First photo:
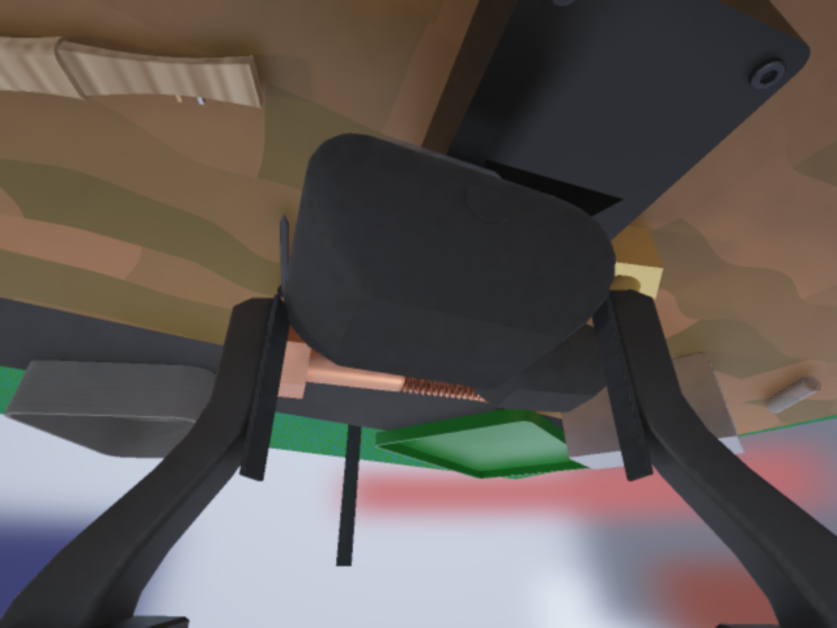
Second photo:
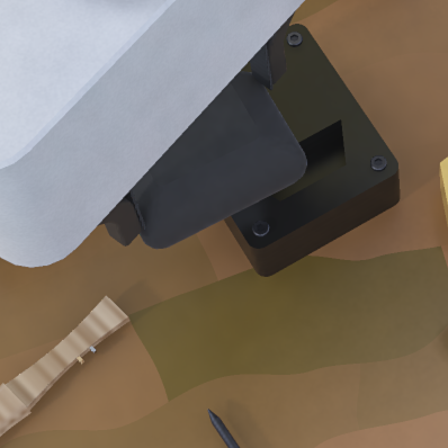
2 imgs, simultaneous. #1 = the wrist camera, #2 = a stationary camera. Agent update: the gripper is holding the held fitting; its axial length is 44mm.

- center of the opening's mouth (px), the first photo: [540, 202]
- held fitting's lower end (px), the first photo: [435, 170]
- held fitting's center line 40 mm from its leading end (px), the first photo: [440, 332]
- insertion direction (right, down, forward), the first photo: [0.00, -0.86, 0.50]
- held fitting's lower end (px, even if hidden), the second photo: [218, 201]
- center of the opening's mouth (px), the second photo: [301, 164]
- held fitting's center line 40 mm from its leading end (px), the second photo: [196, 138]
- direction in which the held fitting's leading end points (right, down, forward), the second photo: [-0.01, 0.48, 0.88]
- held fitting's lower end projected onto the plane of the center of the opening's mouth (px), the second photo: [219, 203]
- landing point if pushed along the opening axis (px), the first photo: [435, 166]

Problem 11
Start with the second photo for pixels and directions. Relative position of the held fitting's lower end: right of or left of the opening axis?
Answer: left

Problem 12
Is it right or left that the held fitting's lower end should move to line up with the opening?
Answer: right

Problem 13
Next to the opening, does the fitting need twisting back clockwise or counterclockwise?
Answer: counterclockwise

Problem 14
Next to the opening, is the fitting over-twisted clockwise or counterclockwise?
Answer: clockwise

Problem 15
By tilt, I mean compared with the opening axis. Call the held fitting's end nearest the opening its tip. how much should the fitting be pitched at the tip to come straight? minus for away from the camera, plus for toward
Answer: -2.0°

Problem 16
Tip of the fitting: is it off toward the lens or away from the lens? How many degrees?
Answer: Toward the lens, 2.0°

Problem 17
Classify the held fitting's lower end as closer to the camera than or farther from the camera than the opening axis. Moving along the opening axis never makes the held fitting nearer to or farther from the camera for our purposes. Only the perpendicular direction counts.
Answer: closer

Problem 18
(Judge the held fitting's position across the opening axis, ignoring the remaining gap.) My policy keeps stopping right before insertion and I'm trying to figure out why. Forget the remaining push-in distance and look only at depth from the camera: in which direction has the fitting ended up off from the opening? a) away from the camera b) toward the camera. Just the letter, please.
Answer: b

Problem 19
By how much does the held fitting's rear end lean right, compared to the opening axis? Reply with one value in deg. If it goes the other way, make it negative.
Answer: -1.3

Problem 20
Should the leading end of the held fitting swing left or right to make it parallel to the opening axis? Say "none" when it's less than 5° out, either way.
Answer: none
